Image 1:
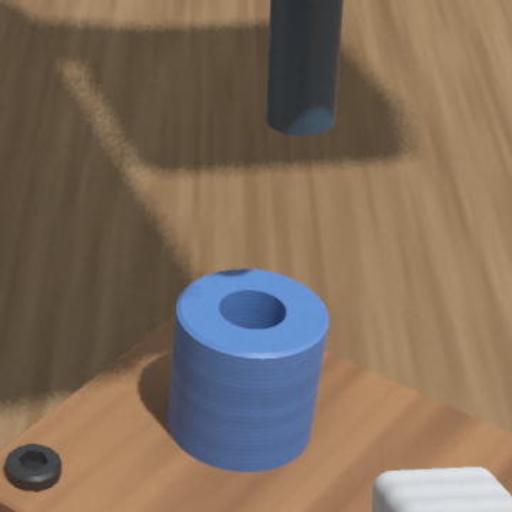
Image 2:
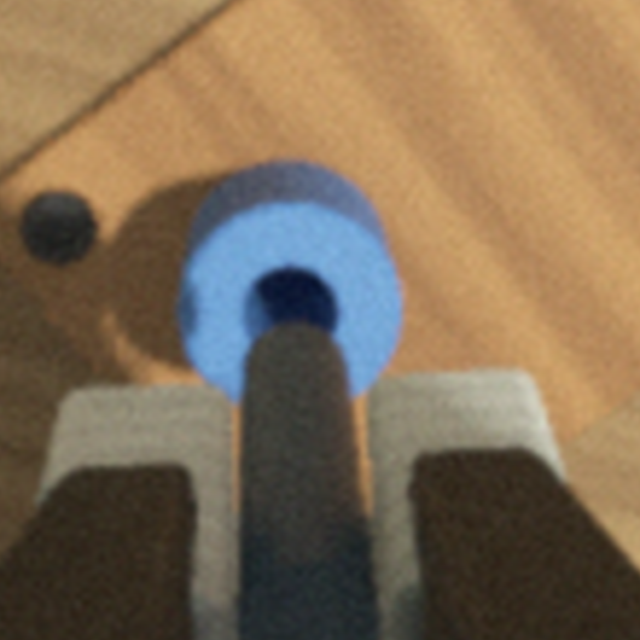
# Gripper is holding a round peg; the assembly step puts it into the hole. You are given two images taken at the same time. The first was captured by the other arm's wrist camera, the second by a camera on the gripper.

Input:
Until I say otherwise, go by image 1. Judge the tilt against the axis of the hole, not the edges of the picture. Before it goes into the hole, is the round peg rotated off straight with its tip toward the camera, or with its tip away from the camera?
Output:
It's rotated with its tip away from the camera.

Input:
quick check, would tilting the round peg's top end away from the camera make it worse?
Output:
no

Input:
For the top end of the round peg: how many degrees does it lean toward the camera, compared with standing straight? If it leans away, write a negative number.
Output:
+2°

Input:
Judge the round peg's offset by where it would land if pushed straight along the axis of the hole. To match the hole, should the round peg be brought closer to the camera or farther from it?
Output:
Closer

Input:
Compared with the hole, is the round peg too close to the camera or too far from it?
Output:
Too far

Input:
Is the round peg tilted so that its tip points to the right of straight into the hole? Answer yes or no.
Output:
yes

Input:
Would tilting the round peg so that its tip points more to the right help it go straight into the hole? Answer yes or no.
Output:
no

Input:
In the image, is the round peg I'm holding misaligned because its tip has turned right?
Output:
Yes

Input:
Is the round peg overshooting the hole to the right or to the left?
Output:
right

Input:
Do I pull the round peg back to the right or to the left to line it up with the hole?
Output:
left
